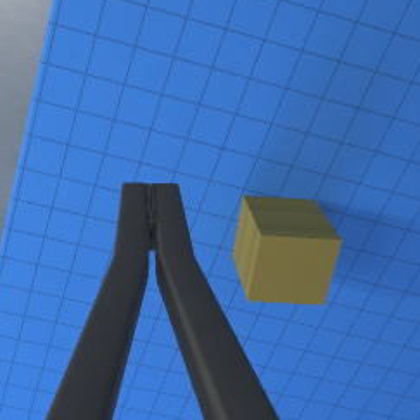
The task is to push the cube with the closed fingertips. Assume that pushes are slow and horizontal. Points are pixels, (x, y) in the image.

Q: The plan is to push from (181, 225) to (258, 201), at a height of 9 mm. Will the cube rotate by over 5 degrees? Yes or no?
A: Yes
